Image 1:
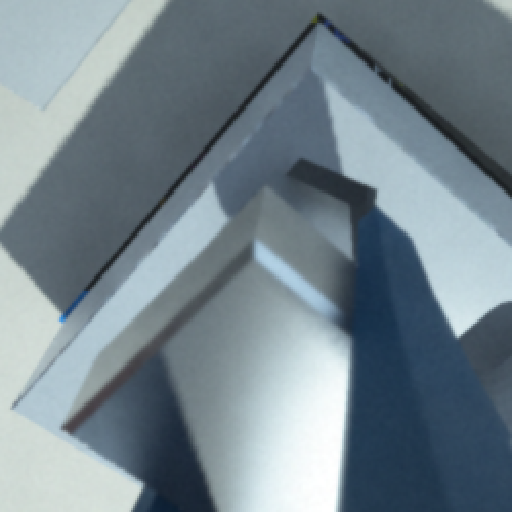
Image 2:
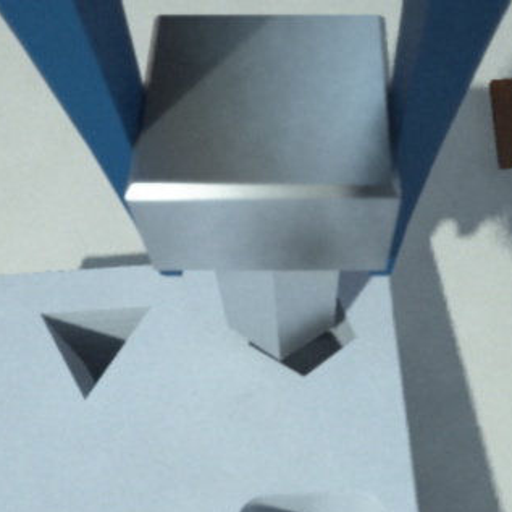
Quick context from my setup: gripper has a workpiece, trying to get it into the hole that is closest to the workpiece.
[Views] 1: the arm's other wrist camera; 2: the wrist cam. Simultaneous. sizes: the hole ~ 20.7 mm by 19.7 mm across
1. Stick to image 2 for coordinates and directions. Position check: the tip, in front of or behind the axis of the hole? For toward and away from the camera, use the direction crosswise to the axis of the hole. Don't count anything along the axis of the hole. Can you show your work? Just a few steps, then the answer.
Image 2: tip at [281, 311], hole at [301, 325]
Image 1: tip at [289, 233], hole at [316, 221]
Let g be the gap along the axis, d the offset away from image 2's camera, and s the offset to the right in image 2
s ≈ -3.5 mm
In image 2 it looks 3.0 mm out along the axis: 0.5 g + 0.87 d + 0.03 s = 3.0
In image 1 it looks 2.3 mm out along the axis: 0.44 g - 0.47 d - 0.77 s = 2.3
Solving: g = 1.8 mm, d = 2.5 mm
=> Behind

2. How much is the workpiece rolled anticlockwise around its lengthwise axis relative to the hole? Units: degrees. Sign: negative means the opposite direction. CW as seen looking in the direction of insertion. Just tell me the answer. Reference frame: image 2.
-3

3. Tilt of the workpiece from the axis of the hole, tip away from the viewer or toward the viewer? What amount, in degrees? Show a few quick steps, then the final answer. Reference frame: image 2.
Tip at [281, 311]
30 mm back along its center line: [273, 200]
If it were straight, that would be at [263, 202]
The difference has a component of 0.3 px away from the viewer
At about 5.5 px/mm, that's 0.3 / 5.5 = 0.1 mm
Its tail end leans asin(0.1 / 30) = 0° that way
=> 0°

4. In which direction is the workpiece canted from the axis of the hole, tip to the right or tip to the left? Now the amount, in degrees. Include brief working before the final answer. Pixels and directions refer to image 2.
Tip at [281, 311]
30 mm back along its center line: [273, 200]
If it were straight, that would be at [263, 202]
The difference has a component of 10.1 px to the right
At about 6.99 px/mm, that's 10.1 / 6.99 = 1.4 mm
Its tail end leans asin(1.4 / 30) = 3° that way, so its tip points to the left
=> 3° left

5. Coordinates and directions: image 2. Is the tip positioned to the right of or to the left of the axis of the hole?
Left
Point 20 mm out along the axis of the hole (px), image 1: [310, 286]
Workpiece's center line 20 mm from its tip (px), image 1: [282, 295]
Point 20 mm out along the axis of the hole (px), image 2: [295, 263]
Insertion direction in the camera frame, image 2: [0.05, 0.40, 0.92]
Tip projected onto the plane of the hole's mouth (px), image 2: [281, 316]
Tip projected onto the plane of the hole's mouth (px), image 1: [290, 228]
